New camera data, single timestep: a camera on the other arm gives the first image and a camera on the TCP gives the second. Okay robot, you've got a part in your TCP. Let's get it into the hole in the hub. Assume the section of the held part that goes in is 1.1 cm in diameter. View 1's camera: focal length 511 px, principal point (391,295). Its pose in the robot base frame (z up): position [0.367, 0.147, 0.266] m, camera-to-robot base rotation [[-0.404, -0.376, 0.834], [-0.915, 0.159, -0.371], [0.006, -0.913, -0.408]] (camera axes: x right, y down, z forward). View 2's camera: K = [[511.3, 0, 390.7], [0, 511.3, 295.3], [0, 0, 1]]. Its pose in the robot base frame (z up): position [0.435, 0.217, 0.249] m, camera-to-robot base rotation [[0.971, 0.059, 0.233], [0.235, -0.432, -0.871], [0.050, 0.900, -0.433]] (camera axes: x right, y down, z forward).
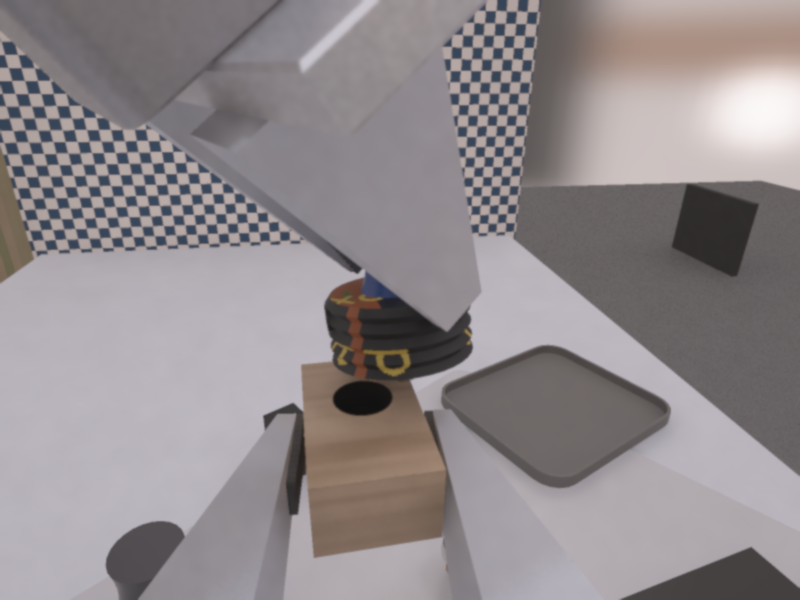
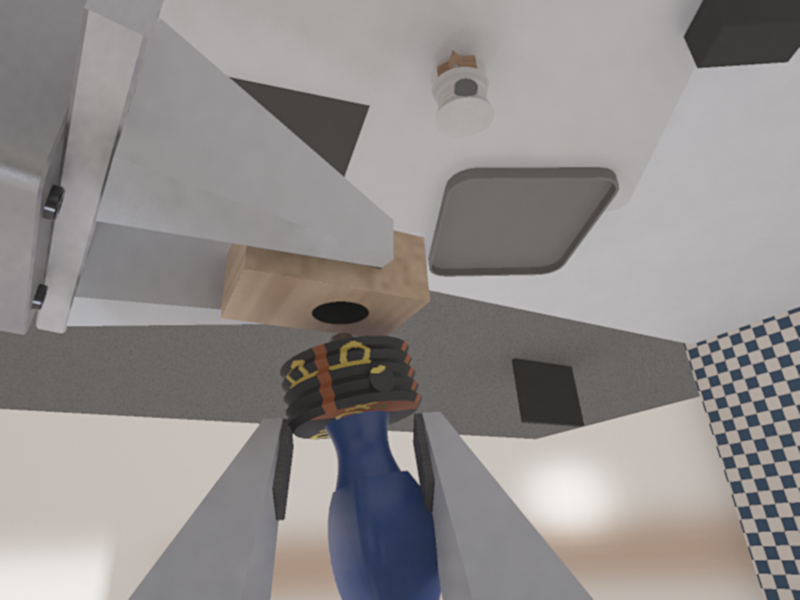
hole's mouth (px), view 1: (362,397)
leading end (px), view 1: (404,376)
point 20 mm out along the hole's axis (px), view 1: (360,310)
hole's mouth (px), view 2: (340,313)
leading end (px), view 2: (340,337)
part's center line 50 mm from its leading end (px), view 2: (387,572)
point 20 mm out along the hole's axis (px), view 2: (341,404)
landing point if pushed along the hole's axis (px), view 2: (340,331)
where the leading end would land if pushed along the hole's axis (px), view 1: (404,382)
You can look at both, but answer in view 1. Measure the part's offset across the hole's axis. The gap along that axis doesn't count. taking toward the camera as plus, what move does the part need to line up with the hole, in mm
+5.5 mm
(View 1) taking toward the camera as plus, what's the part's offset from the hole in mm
-5.5 mm
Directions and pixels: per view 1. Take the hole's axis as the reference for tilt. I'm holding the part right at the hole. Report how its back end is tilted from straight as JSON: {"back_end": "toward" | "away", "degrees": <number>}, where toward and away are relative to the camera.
{"back_end": "away", "degrees": 8}
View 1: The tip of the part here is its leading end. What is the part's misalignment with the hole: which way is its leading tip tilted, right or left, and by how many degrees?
Right, 6 degrees
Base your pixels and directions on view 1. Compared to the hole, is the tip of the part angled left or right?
Right.
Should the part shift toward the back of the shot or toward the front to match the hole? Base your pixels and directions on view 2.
Toward the front
